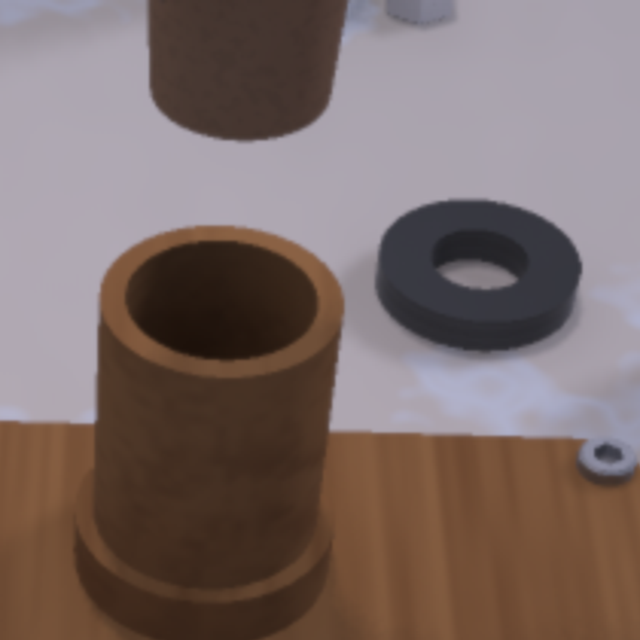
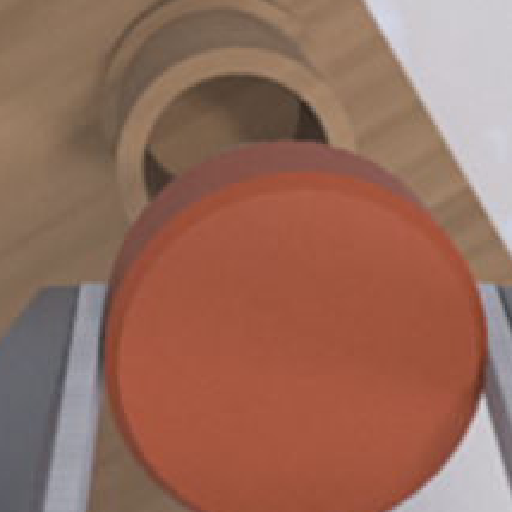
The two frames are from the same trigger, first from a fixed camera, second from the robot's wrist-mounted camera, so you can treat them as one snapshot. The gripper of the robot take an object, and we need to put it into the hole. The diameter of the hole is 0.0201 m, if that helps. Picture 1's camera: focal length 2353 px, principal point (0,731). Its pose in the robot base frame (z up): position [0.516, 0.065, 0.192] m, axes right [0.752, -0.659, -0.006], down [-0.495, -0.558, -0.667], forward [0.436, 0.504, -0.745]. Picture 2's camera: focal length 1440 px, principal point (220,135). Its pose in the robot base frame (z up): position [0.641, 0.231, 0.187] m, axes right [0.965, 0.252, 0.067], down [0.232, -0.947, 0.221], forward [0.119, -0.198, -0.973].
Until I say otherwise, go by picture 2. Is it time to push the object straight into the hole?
Yes. It's lined up and straight, so slide it straight in.
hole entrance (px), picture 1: (221,298)
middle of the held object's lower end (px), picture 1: (240,88)
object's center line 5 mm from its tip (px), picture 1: (243,42)
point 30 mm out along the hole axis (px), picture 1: (241,42)
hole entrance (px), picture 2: (237,166)
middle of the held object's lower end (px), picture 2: (260,238)
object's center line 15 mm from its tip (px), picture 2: (277,293)
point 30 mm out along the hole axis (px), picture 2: (265,252)
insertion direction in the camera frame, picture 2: [-0.07, -0.22, 0.97]
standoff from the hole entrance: 25 mm
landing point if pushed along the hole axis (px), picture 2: (238,168)
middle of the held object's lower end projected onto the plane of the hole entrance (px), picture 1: (223,299)
